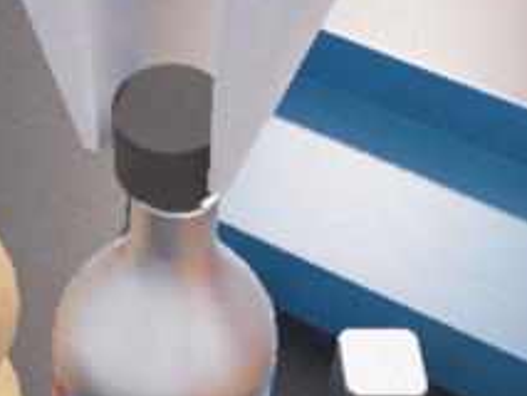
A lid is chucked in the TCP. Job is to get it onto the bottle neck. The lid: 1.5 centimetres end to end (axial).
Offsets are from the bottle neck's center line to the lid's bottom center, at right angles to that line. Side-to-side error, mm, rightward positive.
-1.1 mm
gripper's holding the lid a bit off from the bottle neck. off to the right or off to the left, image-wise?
to the left
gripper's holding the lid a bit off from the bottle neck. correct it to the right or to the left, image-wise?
to the right
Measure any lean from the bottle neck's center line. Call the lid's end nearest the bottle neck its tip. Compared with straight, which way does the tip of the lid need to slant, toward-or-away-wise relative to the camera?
Toward the camera
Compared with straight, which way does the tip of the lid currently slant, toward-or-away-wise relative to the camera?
Away from the camera
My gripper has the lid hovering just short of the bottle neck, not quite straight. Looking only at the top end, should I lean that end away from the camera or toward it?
Away from the camera.
